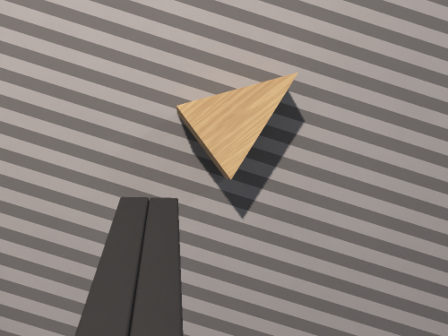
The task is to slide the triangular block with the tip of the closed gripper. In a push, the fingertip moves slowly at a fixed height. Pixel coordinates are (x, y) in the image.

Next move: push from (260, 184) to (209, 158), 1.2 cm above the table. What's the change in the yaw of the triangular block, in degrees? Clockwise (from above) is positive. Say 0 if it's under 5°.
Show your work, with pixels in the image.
In the image, it goes mostly left.
The center of mass is at (231, 122).
The push's line passes below the center of mass.
Pushing left, below the center of mass, turns it clockwise.
Answer: 36
